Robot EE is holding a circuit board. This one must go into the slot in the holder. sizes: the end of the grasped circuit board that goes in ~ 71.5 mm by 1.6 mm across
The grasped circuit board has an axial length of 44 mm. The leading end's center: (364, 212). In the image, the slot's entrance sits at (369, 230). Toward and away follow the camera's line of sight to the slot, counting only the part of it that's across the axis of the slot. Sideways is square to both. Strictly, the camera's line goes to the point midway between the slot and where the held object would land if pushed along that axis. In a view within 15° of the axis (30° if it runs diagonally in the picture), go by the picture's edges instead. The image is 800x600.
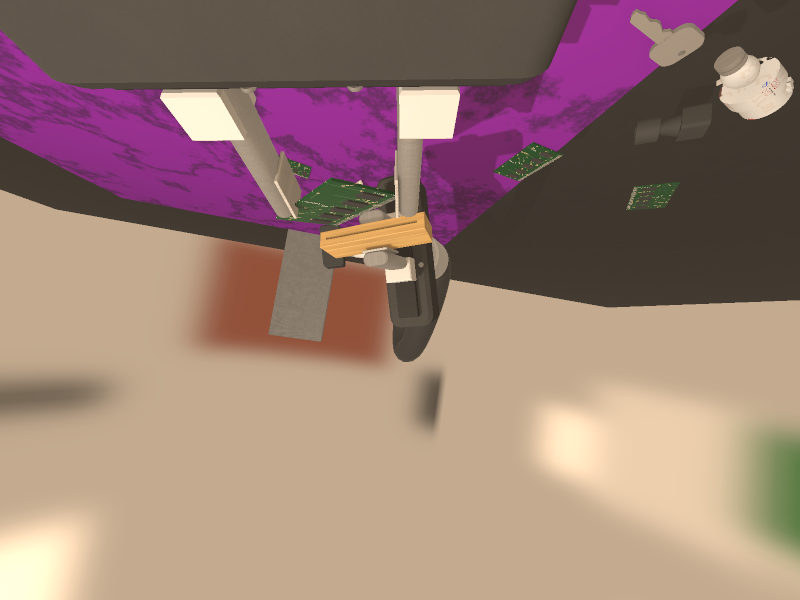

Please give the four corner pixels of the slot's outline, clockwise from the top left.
(327, 237), (415, 220), (415, 222), (327, 239)
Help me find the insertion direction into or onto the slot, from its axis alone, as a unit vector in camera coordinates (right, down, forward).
[0.33, 0.22, 0.92]
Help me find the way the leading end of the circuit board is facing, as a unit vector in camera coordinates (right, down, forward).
[0.74, -0.08, 0.67]
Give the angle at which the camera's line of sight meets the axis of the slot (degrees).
37°
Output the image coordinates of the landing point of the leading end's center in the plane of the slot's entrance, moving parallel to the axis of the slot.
(377, 226)
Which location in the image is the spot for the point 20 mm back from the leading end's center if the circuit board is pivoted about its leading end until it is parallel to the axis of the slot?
(349, 194)
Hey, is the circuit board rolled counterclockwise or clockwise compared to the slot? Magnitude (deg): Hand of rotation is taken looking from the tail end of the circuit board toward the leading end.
clockwise, 6°
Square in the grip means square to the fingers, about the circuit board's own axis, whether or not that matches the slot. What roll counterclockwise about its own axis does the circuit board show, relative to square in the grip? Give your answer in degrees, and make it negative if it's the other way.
6
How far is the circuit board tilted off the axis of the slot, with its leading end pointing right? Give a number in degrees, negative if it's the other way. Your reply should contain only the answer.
32
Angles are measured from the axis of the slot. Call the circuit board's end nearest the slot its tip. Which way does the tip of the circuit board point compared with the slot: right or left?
Right
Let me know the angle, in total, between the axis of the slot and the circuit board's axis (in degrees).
33°
